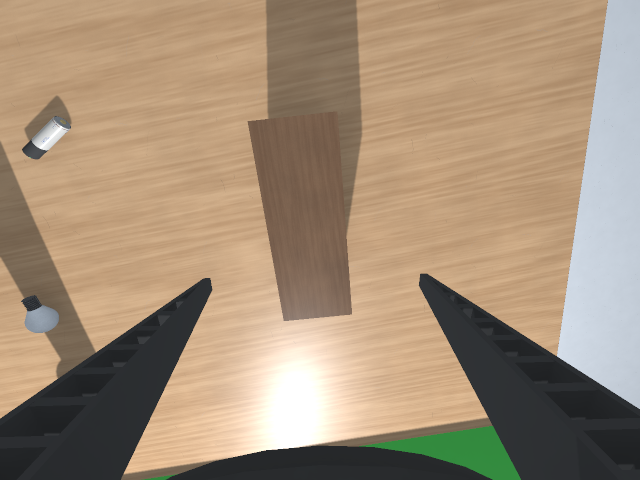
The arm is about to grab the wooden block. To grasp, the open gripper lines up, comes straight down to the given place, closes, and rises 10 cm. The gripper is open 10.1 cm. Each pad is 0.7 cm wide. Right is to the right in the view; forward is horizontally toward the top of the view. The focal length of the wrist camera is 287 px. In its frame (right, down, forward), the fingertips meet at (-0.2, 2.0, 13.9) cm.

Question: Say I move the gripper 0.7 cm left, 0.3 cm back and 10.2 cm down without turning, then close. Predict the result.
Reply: It's held firmly, and lifts cleanly.

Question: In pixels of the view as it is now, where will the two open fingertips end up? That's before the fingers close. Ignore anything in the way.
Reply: (244, 223) and (368, 220)
